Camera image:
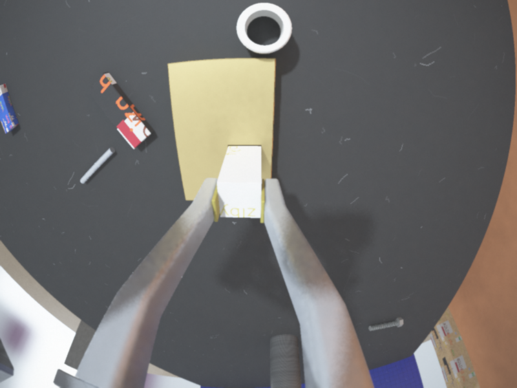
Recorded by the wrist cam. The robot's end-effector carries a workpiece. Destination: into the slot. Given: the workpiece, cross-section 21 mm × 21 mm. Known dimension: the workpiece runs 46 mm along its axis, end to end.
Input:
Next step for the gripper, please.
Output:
It's lined up and straight, so slide it straight in.
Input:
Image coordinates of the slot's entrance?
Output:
(244, 160)
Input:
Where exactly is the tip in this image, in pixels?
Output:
(244, 160)
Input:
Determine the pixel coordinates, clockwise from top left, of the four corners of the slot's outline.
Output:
(227, 144), (261, 144), (260, 174), (229, 174)
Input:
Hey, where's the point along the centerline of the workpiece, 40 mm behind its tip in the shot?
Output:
(240, 194)
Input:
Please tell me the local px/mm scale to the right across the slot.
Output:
1.5
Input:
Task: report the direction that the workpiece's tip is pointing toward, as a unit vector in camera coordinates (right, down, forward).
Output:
[0.01, -0.55, 0.83]
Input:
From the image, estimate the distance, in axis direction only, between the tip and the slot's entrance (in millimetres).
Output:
1 mm
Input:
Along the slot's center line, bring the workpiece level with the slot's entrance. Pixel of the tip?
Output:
(245, 160)
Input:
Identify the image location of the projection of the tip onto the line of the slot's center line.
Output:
(244, 160)
